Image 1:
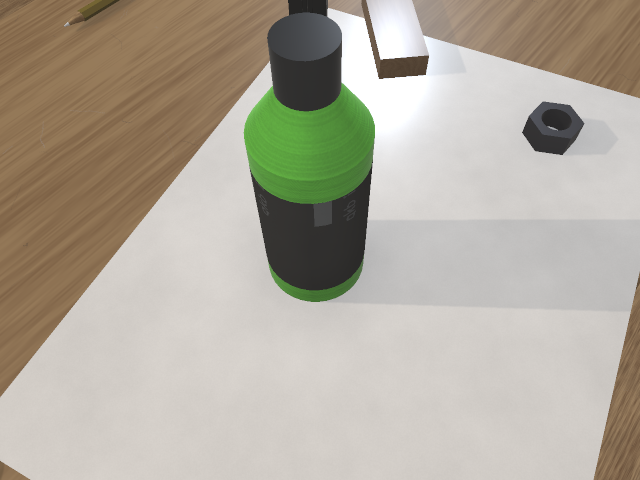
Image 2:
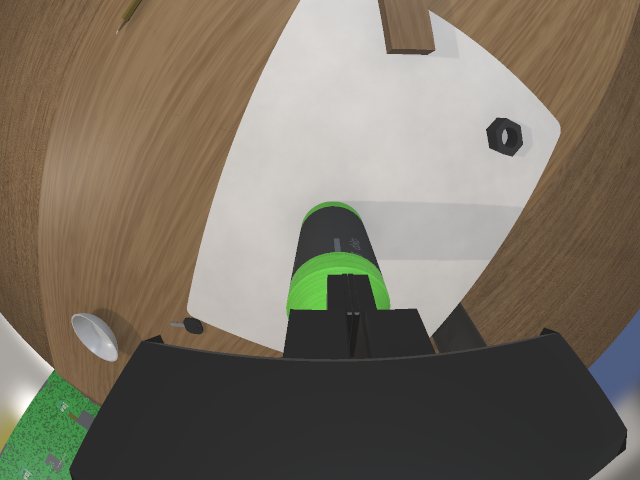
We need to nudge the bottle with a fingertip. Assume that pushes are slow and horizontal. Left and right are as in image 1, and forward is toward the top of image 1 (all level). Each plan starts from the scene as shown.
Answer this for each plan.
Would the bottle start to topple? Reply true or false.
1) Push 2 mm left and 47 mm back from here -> true
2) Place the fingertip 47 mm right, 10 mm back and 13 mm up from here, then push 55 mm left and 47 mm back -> true
